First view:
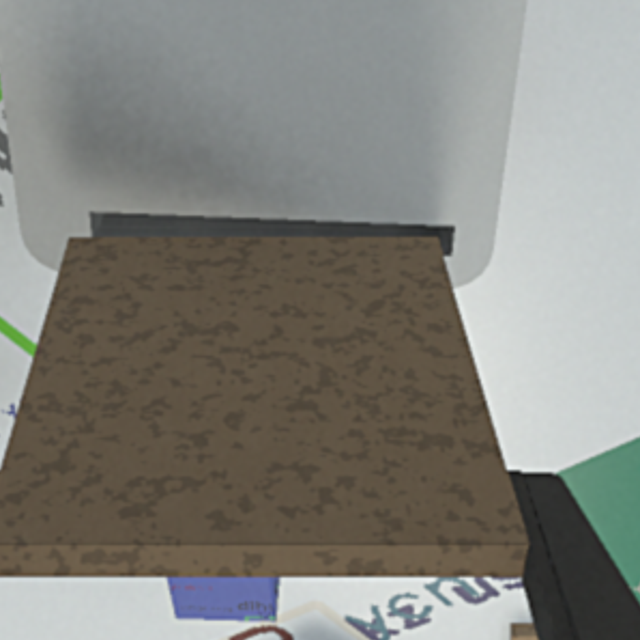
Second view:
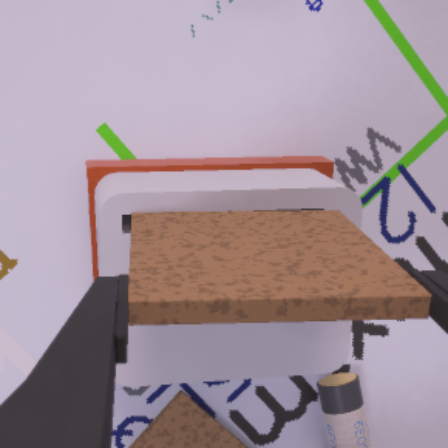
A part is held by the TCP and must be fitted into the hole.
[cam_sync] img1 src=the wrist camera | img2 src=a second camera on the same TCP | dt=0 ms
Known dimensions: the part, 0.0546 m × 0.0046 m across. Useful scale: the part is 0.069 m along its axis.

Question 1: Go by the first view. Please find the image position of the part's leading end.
(253, 251)

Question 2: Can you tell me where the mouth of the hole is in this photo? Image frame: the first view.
(270, 234)

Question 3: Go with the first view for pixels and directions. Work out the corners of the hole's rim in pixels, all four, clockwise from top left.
(89, 211), (455, 225), (452, 256), (91, 242)

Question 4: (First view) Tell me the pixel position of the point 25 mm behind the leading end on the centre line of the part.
(253, 336)

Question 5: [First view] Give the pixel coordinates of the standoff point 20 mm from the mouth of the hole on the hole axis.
(258, 298)

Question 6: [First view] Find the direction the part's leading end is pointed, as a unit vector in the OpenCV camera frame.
[0.00, -0.58, 0.81]

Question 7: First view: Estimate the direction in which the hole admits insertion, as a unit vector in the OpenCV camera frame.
[0.09, -0.58, 0.81]

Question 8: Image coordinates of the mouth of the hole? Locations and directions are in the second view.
(225, 220)

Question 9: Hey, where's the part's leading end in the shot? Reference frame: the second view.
(236, 219)

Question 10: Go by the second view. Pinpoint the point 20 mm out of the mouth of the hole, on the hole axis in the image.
(240, 239)

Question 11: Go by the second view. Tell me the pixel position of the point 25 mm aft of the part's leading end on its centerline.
(248, 244)

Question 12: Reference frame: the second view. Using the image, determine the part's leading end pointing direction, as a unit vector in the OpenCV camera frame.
[-0.08, -0.42, 0.90]

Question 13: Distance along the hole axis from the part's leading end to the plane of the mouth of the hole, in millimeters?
4 mm

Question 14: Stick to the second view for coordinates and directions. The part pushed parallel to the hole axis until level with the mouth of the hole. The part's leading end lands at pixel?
(233, 216)

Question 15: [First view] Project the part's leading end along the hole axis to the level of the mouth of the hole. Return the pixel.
(255, 239)

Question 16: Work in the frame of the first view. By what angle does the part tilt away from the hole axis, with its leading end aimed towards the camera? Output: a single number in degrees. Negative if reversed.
-1.1

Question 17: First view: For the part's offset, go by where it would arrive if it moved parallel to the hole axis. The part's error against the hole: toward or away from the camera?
Away

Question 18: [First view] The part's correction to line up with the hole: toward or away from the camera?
Toward

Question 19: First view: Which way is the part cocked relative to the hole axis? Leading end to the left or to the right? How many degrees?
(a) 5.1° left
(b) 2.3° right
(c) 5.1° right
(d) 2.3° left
a

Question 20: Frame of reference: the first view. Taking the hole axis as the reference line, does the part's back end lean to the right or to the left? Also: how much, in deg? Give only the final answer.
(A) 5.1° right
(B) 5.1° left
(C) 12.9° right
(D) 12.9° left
A
